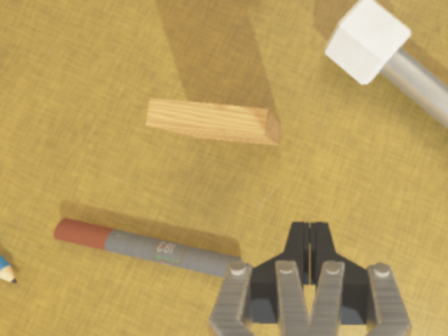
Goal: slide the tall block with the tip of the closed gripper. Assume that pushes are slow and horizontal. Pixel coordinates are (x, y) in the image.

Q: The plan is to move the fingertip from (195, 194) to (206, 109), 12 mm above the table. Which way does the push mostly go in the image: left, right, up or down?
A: up

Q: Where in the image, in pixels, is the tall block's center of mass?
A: (227, 126)

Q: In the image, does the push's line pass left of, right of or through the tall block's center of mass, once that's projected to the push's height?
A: Left of it

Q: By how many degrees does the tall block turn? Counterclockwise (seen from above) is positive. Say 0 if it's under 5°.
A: -29
